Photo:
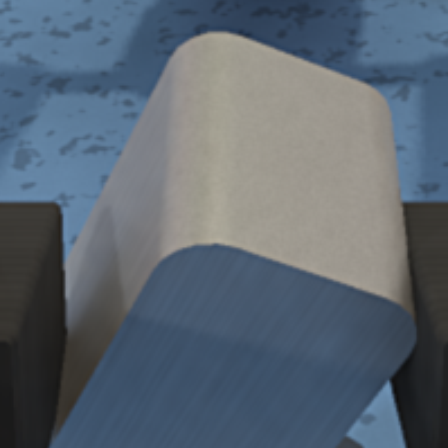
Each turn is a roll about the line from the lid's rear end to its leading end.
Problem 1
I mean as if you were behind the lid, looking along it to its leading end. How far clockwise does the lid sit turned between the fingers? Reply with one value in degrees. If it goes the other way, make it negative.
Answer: +24
